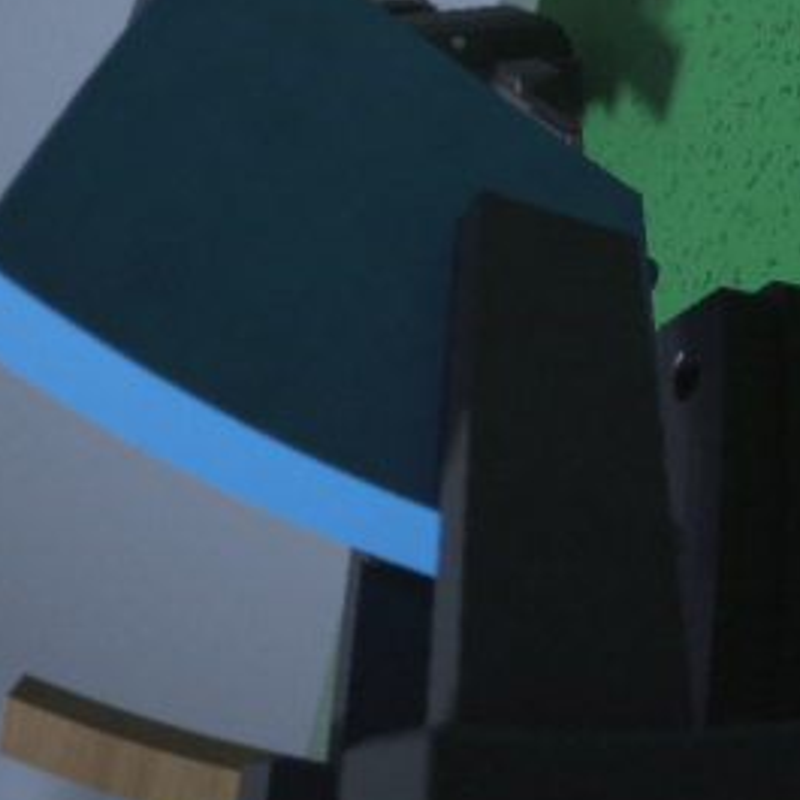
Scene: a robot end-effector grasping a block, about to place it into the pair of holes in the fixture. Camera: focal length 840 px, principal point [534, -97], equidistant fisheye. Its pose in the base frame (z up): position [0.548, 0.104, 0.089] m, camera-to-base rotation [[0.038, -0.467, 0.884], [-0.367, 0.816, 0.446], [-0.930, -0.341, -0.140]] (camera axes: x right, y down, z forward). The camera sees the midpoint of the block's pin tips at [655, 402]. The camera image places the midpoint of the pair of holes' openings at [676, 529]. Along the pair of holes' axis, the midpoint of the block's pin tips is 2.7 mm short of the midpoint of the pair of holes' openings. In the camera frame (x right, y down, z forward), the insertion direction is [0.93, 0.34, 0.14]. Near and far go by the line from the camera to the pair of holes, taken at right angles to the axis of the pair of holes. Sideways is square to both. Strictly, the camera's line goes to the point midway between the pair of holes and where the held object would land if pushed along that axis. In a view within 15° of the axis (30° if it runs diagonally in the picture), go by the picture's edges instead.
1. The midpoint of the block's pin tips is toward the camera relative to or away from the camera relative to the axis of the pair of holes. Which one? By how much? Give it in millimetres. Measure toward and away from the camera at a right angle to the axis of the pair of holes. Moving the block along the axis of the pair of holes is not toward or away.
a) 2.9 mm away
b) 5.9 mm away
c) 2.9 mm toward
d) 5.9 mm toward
b
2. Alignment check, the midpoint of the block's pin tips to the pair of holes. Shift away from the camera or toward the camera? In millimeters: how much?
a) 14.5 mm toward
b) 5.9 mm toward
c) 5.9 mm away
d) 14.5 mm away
b
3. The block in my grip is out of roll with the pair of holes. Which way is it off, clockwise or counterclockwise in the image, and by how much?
Counterclockwise, by 17°.
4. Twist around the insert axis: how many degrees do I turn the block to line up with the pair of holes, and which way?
17°, clockwise
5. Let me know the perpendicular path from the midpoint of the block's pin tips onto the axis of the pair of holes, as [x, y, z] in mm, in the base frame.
[-16.2, 1.5, 0.0]
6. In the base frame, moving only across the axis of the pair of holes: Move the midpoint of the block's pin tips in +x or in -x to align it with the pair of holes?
-x
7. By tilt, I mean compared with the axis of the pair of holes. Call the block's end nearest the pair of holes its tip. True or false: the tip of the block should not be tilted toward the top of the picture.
False
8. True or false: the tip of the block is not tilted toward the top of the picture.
True
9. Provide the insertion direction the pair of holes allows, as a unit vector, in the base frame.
[0.00, 0.00, -1.00]
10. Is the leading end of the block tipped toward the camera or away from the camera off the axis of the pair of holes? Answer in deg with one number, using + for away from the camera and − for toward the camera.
+18
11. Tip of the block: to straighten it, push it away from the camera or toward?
Toward
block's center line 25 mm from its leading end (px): [493, 320]
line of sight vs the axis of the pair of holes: 62 degrees
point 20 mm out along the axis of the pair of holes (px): [505, 507]
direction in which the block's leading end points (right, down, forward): [0.74, 0.62, 0.26]
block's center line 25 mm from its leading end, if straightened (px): [453, 360]
